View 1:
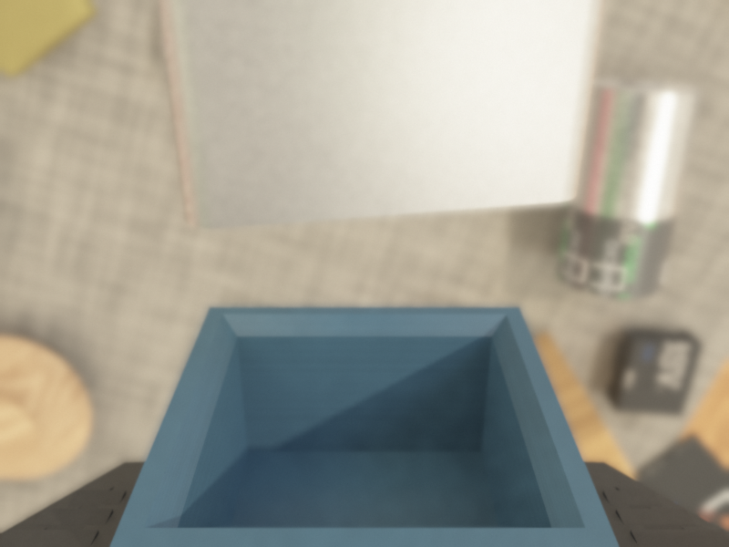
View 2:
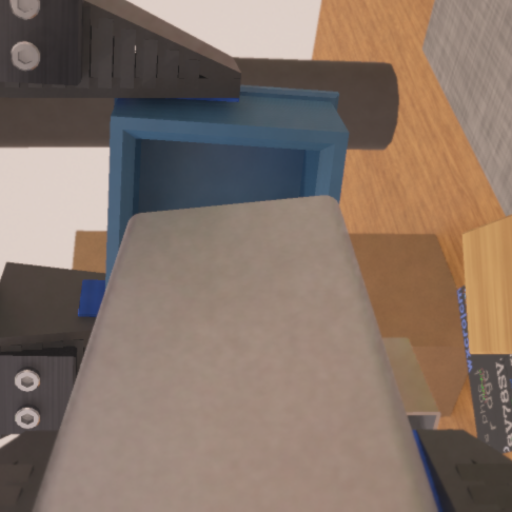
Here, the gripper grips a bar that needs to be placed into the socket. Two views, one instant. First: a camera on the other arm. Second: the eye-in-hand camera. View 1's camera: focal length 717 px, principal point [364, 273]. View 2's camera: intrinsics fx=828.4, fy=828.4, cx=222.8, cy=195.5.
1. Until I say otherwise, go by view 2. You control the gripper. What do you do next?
Tilt the bar's back end 2° right, pivoting on its tip. Turn it 11° clockwise, as seen from its back end. Shift the bar 2.5 mm left. Then slide it straight in.
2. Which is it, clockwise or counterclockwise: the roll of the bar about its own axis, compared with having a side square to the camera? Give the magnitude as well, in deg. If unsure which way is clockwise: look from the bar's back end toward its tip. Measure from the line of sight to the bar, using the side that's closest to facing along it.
counterclockwise, 5°
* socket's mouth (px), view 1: [364, 397]
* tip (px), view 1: [357, 151]
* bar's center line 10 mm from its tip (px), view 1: [357, 36]
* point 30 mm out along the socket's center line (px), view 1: [364, 104]
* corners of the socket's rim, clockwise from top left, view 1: [235, 322], [493, 322], [554, 509], [174, 509]
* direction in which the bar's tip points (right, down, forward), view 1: [0.00, 0.88, 0.47]
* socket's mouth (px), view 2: [221, 234]
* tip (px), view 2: [242, 300]
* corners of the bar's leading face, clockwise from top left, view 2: [124, 214], [339, 193], [351, 379], [154, 396]
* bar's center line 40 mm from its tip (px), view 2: [244, 485]
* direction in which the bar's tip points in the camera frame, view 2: [0.02, -0.35, 0.94]
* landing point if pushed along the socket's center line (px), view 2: [235, 232]
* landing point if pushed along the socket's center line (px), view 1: [358, 384]
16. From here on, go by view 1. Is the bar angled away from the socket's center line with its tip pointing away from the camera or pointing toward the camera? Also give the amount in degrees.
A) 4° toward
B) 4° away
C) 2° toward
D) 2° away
D
